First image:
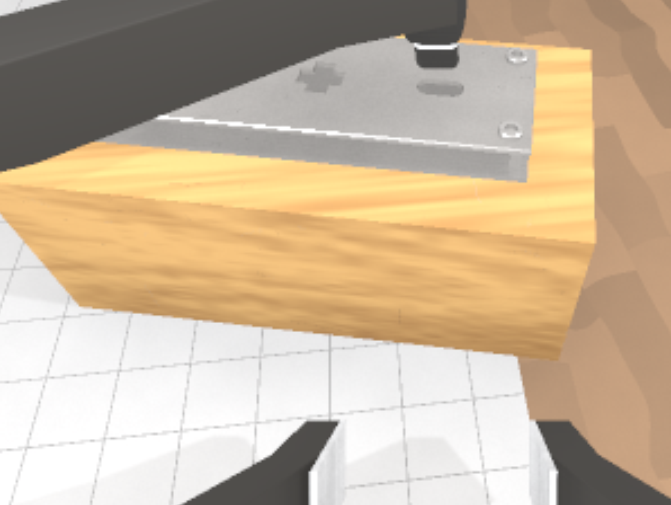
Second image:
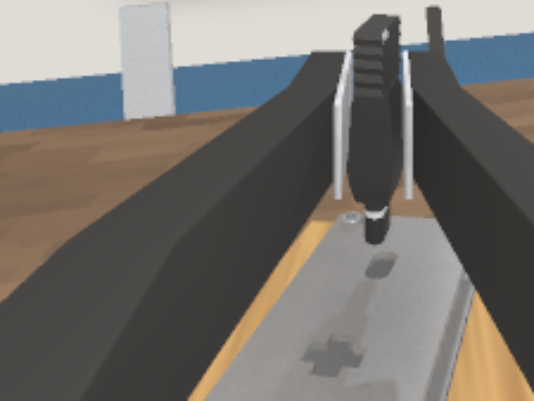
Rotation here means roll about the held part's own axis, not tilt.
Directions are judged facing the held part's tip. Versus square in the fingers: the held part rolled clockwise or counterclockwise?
Counterclockwise
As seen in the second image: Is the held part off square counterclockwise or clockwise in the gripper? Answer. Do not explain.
Clockwise
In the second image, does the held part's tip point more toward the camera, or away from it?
Away
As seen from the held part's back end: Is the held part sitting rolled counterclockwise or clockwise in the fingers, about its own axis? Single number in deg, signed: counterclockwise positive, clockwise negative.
-13.6
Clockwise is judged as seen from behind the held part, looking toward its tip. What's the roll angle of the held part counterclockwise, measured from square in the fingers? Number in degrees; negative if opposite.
-13.6
